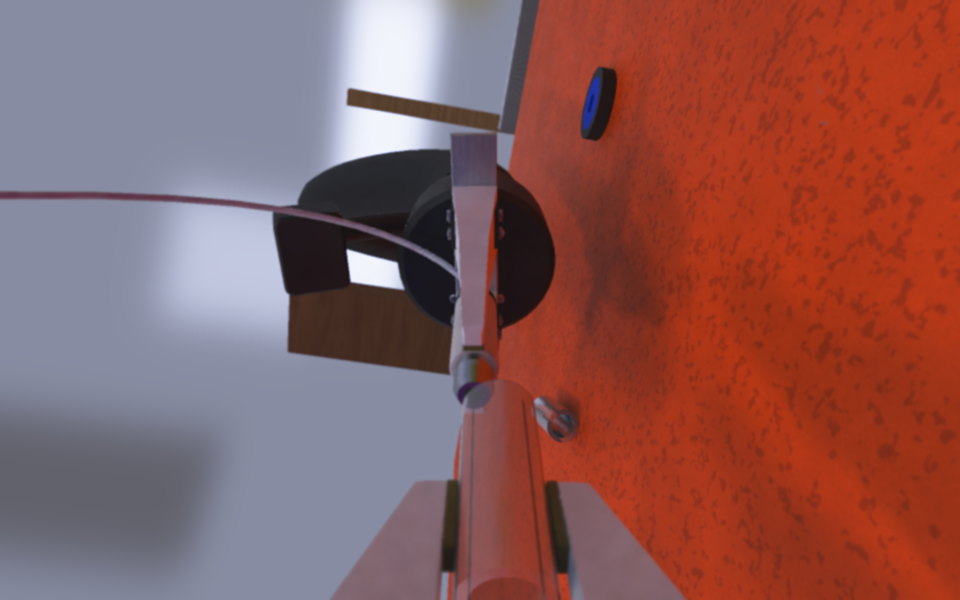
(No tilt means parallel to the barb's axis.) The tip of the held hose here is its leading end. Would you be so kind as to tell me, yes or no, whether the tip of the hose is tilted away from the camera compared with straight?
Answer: No
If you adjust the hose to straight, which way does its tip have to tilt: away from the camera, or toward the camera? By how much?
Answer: Away from the camera, 3 degrees
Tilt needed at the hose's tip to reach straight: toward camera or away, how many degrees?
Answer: Away, 3°
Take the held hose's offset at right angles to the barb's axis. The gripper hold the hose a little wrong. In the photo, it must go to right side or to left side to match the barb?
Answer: Left side
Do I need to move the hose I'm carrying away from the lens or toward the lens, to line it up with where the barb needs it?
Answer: I need to move it away from the lens.
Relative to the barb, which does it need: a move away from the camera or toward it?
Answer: away
